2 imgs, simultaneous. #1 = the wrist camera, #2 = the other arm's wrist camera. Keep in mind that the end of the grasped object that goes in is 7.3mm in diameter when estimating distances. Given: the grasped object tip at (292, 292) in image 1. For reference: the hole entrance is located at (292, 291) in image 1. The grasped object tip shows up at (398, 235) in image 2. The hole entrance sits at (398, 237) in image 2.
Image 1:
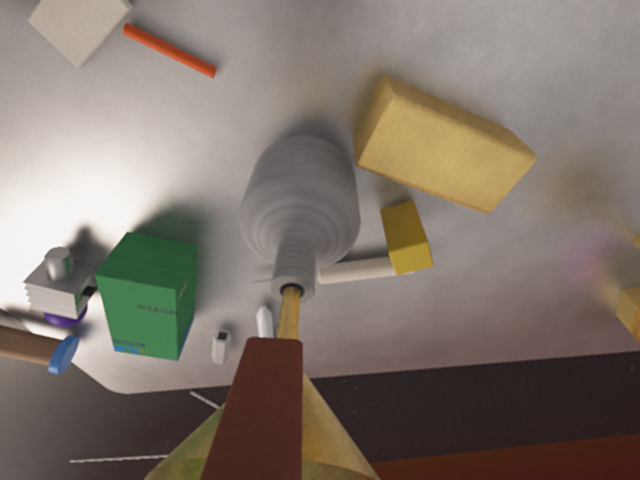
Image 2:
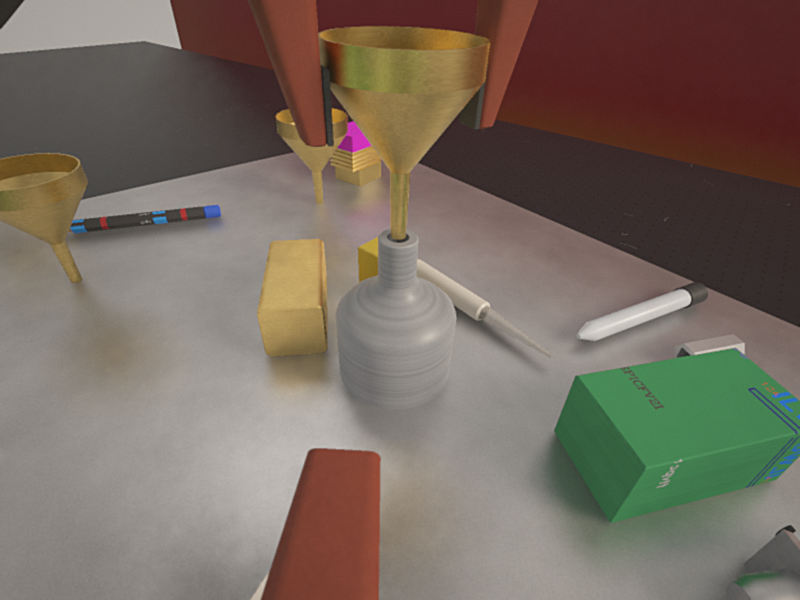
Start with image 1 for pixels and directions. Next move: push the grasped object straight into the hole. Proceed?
Yes. It's lined up and straight, so slide it straight in.
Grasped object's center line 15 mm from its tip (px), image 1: (287, 329)
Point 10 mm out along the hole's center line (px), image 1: (289, 315)
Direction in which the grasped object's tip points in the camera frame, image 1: [0.02, -0.64, 0.76]
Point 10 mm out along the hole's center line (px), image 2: (398, 213)
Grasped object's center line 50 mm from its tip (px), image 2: (402, 95)
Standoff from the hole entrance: 0.6 mm
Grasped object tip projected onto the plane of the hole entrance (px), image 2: (398, 237)
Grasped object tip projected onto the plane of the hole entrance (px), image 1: (292, 291)
